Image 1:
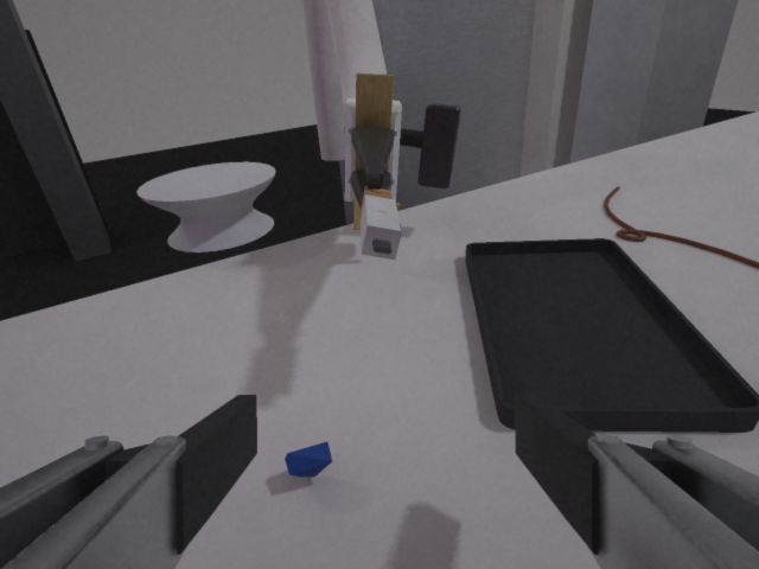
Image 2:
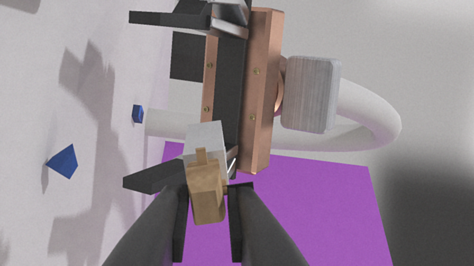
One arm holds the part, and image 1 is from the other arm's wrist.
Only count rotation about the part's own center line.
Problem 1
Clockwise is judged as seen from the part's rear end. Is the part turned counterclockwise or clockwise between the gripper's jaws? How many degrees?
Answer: counterclockwise, 9.0°
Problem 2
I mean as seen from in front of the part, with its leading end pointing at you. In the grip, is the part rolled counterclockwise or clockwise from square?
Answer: clockwise
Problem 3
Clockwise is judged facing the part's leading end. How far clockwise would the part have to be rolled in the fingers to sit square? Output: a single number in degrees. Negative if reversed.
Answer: -9.0
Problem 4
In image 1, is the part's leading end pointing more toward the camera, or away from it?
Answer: toward
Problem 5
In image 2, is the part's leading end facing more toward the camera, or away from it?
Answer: away
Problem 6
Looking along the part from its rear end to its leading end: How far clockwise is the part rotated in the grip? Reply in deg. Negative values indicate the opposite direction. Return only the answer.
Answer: -9.0
